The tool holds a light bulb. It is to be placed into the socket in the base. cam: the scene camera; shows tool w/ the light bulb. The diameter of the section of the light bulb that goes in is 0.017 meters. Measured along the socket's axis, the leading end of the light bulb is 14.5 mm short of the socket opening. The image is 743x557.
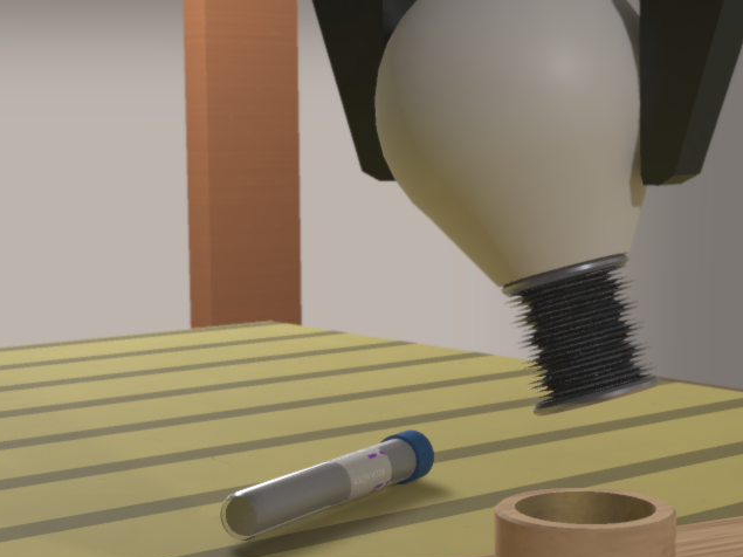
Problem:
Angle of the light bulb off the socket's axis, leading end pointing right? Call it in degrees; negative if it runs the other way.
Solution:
15
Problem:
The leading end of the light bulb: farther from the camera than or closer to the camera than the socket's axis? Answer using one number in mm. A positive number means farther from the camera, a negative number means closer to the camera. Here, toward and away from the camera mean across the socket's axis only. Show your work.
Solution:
Leading end at (597, 400), socket at (585, 507)
Gap along the axis ≈ 14.5 mm
Pushed straight in, it lands at (596, 513)
Its miss has a component of 6.2 px closer to the camera
Scale that way ≈ 1.83 px/mm
Offset = 6.2 / 1.83 = 3.4 mm
So: -3.4
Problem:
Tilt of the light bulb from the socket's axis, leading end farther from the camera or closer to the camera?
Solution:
closer
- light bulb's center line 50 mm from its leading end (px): (496, 16)
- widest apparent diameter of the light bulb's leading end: 123 px
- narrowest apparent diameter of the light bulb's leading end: 6 px
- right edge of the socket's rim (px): (656, 508)
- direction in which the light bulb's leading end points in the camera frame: [0.25, 0.97, -0.01]
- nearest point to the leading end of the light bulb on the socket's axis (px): (586, 396)
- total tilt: 17 degrees
